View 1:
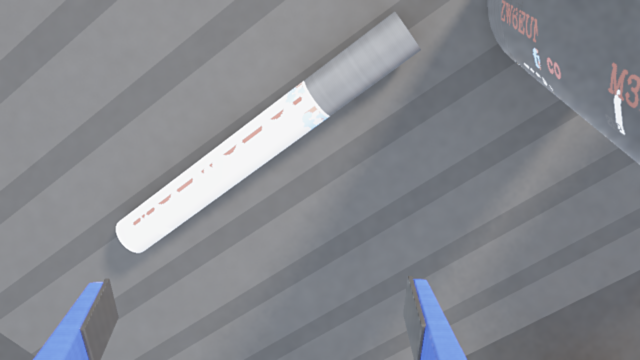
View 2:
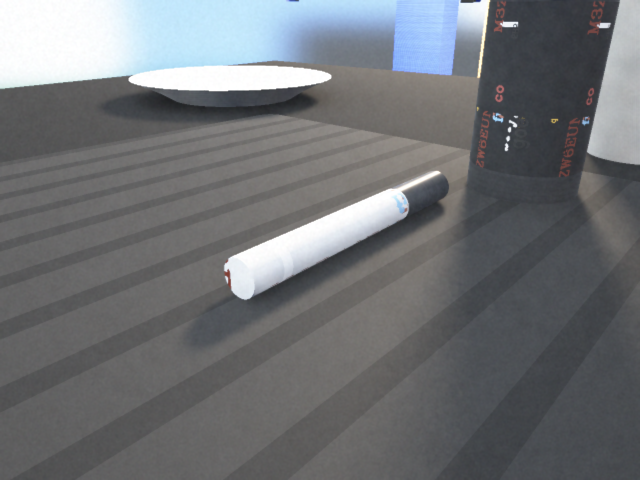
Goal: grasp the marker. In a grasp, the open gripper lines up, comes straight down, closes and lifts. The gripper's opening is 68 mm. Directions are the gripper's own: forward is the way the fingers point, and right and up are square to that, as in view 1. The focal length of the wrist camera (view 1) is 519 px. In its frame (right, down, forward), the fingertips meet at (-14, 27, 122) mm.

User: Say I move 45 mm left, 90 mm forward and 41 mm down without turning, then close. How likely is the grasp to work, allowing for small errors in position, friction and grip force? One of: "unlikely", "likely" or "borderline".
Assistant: borderline

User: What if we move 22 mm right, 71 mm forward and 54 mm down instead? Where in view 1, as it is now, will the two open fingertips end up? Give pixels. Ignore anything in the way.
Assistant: (249, 276) and (416, 275)

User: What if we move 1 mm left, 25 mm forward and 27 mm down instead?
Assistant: (152, 308) and (377, 305)

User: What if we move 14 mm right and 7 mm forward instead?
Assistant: (180, 277) and (455, 275)

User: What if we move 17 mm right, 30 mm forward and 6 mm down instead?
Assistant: (210, 241) and (443, 240)

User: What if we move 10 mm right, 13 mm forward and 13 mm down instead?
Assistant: (177, 299) and (430, 296)

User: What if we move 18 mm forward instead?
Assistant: (136, 250) and (393, 248)
